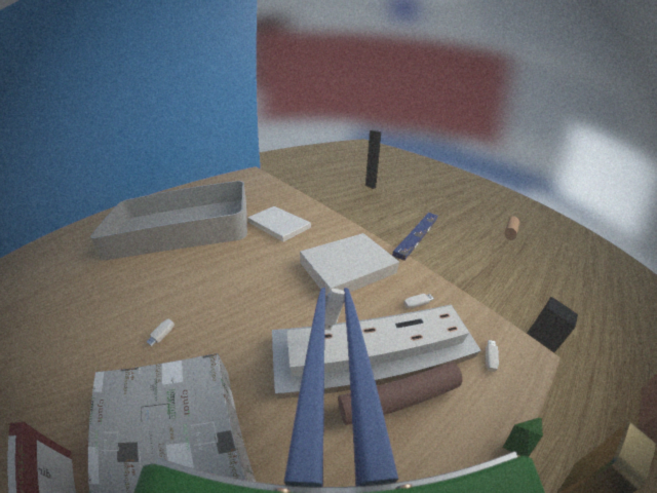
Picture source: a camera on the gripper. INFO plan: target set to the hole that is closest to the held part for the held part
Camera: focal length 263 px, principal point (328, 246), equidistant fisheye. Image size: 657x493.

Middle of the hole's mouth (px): (325, 336)
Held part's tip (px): (325, 328)
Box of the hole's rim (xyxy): [319, 334, 331, 338]
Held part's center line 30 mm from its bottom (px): (337, 293)
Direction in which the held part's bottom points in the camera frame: [-0.26, 0.91, 0.32]
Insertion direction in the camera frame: [-0.03, 0.83, 0.55]
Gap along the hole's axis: 10.2 mm
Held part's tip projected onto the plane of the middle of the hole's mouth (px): (325, 337)
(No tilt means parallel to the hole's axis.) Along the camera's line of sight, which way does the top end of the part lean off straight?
Away from the camera
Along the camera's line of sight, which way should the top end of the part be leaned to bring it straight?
Toward the camera
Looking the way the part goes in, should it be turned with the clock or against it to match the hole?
Against it
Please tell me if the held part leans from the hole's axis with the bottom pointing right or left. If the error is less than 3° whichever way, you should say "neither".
Left
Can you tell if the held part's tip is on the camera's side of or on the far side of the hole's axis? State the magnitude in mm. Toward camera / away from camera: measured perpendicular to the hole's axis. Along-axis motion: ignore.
Camera's side, 0.8 mm
